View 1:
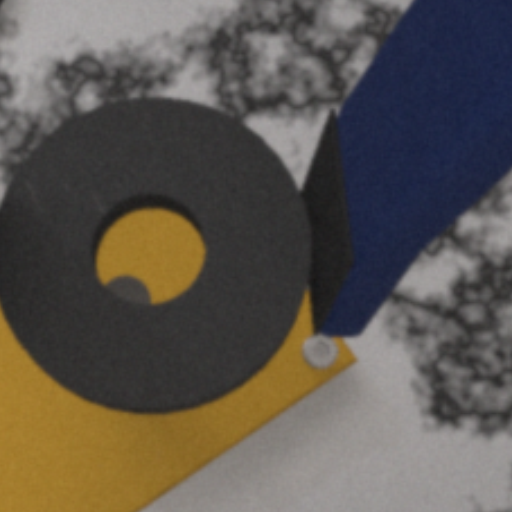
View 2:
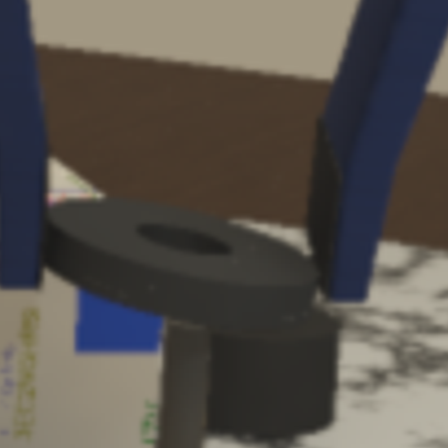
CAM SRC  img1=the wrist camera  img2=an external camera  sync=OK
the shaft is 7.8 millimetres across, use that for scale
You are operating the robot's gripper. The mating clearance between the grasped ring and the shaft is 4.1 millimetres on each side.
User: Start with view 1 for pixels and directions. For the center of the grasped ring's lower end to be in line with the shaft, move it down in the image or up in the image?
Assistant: down
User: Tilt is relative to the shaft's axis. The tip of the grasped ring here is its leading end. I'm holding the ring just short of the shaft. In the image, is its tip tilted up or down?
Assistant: Down
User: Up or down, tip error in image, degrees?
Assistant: Down 2°
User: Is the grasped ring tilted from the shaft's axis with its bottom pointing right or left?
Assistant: right
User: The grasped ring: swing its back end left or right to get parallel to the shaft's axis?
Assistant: right
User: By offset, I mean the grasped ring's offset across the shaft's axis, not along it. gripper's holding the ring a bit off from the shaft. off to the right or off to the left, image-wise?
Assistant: to the right
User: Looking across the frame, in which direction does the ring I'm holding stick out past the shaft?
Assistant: To the right.
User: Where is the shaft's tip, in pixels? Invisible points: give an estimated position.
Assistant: [125, 300]
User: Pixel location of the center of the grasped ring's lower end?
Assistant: [151, 261]
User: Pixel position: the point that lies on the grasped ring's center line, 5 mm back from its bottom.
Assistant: [149, 252]
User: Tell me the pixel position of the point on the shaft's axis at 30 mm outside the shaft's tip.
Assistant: [140, 257]
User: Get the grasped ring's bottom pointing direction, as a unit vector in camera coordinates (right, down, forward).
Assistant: [0.15, 0.20, 0.97]
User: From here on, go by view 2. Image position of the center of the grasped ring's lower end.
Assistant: [173, 283]
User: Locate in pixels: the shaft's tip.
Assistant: [188, 320]
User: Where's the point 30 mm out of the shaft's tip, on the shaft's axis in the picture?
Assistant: [200, 140]
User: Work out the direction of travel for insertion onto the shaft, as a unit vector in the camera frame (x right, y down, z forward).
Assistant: [-0.06, 0.99, 0.10]
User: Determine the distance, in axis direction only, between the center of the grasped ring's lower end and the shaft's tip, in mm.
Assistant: 7.2
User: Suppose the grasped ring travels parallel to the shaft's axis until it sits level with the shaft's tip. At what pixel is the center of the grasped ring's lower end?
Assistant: [170, 326]
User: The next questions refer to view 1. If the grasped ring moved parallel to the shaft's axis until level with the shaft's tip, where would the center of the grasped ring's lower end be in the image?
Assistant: [147, 271]
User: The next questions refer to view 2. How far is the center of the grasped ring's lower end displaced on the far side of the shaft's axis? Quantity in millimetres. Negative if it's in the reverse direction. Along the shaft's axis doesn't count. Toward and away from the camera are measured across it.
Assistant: -4.8
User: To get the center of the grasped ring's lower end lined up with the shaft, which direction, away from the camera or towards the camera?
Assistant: away
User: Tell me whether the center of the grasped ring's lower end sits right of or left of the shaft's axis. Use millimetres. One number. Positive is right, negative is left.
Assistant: -2.8
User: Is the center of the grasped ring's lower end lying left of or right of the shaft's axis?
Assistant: left
